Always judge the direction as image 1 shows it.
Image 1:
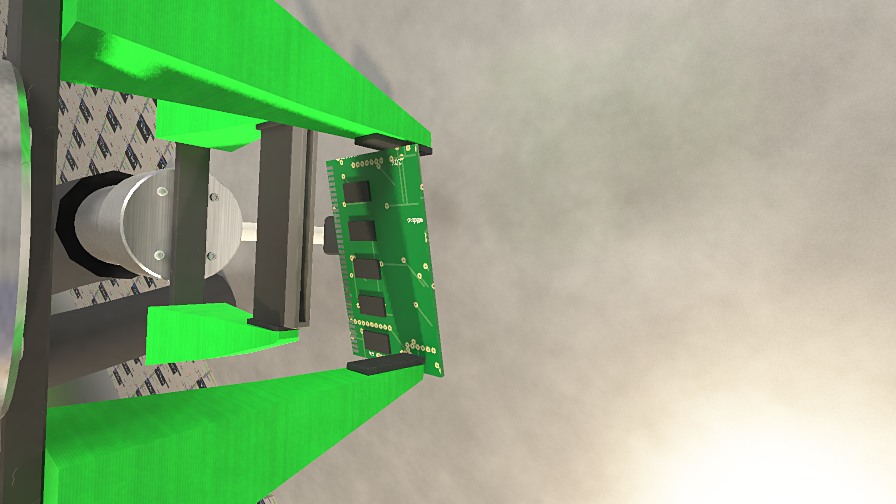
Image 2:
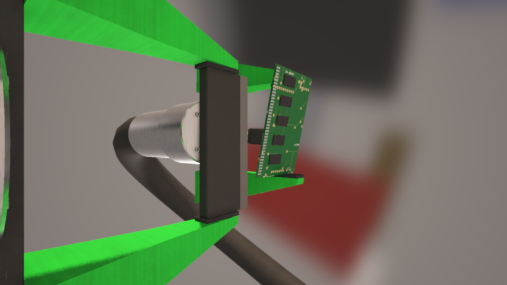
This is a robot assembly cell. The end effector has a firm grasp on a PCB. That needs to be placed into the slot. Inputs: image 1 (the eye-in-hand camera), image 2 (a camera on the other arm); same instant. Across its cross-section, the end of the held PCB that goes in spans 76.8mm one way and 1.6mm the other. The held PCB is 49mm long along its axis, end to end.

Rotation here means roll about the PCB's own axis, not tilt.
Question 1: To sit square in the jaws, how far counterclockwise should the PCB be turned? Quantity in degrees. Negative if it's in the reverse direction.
-12
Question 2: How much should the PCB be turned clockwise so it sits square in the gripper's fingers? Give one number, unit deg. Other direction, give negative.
12
